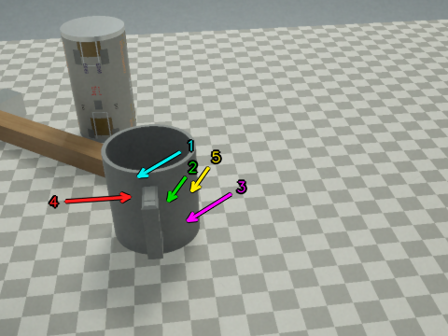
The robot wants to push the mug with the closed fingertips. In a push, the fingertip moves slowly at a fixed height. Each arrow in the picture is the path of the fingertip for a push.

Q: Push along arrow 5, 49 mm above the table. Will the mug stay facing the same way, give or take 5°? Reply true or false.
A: false
